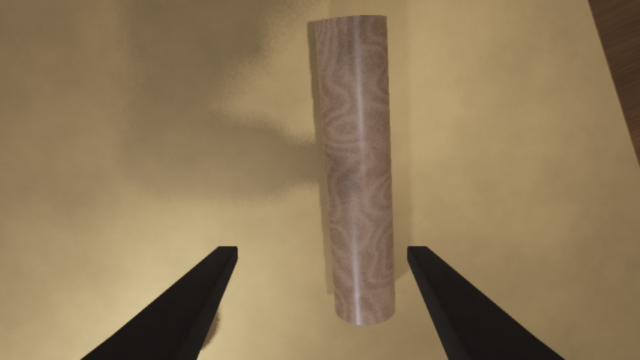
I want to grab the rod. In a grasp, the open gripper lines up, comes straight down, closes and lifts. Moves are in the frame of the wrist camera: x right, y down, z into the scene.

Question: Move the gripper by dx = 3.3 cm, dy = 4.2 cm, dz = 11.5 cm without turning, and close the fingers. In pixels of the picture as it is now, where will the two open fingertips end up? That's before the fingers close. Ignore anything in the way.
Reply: (323, 287) and (421, 287)

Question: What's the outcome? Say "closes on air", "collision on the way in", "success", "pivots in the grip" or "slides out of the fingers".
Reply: success
